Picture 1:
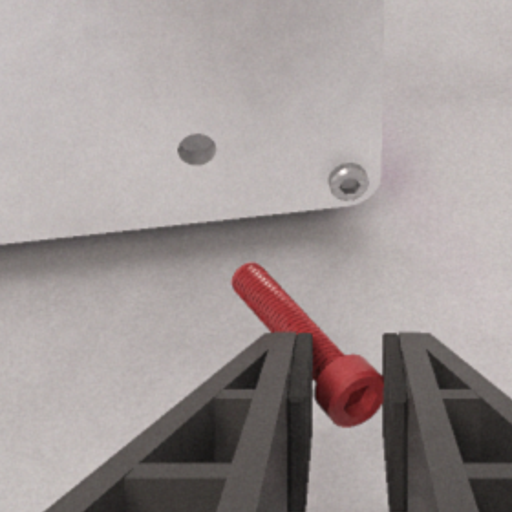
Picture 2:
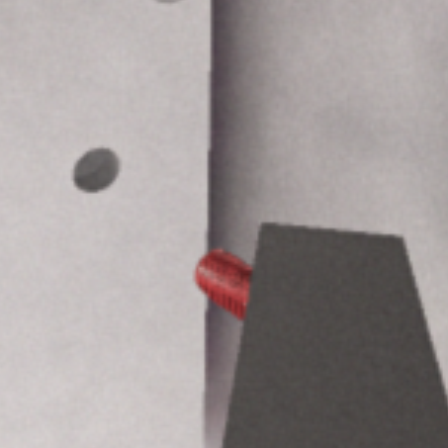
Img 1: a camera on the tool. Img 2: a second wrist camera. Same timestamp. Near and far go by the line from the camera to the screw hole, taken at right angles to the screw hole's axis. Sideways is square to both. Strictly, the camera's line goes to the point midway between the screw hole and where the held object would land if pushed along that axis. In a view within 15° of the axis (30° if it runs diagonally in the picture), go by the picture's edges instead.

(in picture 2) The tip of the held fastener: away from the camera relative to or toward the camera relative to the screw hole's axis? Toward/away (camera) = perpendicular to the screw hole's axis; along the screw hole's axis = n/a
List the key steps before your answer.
Picture 2: tip at x=216, y=272, screw hole at x=96, y=170
Picture 1: tip at x=247, y=277, screw hole at x=197, y=149
Let g be the gap along the axis, d the offset away from picture 2's camera, and s the offset to the right in picture 2
s ≈ 3.0 mm
In picture 2 it looks 15.5 mm out along the axis: 0.61 g + 0.79 d - 0.01 s = 15.5
In picture 1 it looks 4.6 mm across the axis (right is positive): -0.85 d + 0.52 s = 4.6
Solving: g = 30.1 mm, d = -3.6 mm
Answer: toward
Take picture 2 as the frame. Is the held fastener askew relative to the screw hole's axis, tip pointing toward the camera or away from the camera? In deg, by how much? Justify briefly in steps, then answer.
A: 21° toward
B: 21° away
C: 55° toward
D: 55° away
Tip at x=216, y=272
10 mm back along its center line: x=249, y=295
If it were straight, that would be at x=261, y=326
The difference has a component of 26.6 px toward the camera
At about 7.47 px/mm, that's 26.6 / 7.47 = 3.6 mm
Its back end leans asin(3.6 / 10) = 21° that way, so its tip points away from the camera
Answer: B
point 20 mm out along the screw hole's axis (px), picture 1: x=206, y=230
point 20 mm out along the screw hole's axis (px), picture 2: x=168, y=260
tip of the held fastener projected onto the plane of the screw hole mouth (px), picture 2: x=101, y=134
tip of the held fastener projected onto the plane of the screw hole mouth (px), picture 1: x=227, y=150
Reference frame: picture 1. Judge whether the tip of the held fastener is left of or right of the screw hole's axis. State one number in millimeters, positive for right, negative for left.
4.6
